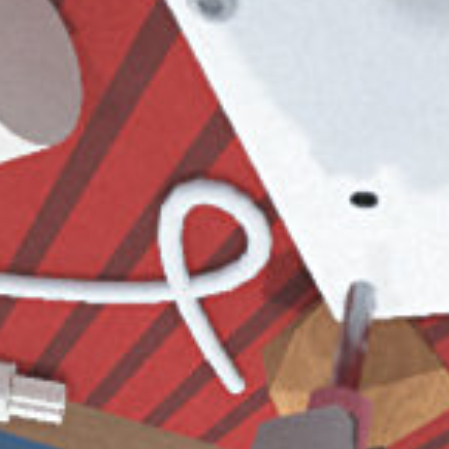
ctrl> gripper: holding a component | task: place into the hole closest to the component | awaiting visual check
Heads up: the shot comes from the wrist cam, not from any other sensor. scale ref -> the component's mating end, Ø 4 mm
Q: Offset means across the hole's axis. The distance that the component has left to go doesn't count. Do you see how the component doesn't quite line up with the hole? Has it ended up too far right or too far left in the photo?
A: It's ended up too far right.
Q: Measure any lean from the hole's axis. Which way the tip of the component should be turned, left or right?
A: It should be turned to the left.
